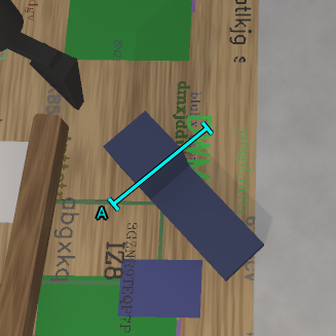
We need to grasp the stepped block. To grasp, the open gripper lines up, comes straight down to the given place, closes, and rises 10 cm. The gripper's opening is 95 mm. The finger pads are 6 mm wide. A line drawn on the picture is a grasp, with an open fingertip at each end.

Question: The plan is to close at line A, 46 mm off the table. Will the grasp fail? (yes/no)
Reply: no
